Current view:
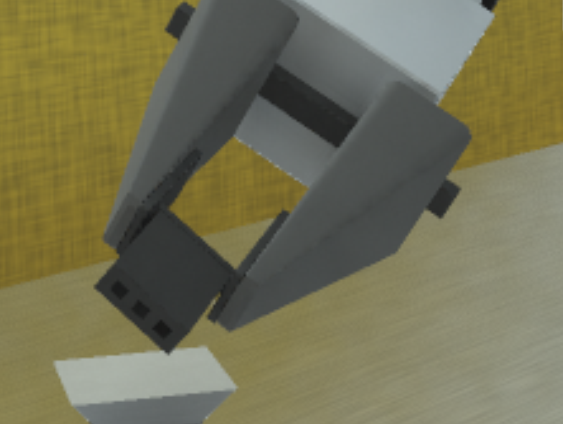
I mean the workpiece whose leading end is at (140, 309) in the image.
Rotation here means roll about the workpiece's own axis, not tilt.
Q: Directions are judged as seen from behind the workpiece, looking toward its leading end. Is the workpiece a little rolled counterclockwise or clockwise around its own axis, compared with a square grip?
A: Counterclockwise
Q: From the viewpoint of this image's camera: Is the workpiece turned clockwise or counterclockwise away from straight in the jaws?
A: Clockwise
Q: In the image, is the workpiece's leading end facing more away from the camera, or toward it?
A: Toward
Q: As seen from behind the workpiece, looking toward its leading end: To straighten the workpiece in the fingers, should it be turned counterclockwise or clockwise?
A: Clockwise
